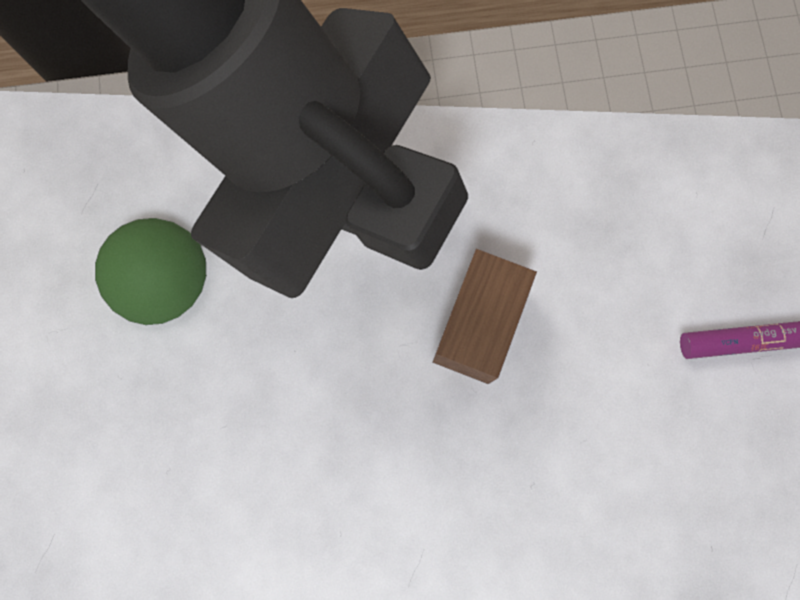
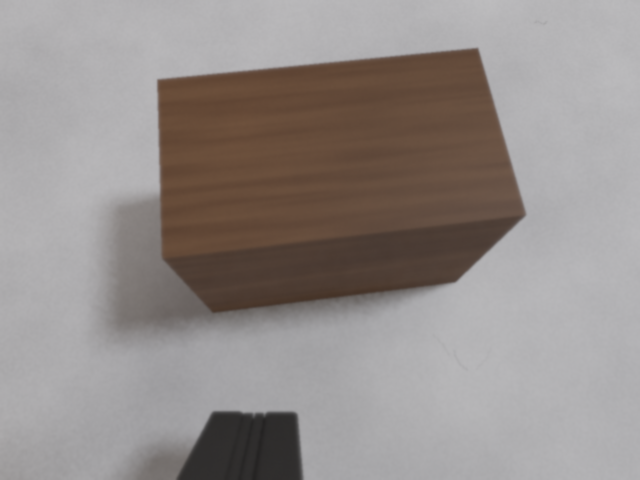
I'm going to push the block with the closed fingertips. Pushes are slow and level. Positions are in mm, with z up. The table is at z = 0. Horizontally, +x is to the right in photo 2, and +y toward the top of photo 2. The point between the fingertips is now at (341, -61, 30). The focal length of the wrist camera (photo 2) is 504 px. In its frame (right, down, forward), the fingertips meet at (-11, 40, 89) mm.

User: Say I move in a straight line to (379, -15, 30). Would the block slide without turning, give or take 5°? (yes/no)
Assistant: no
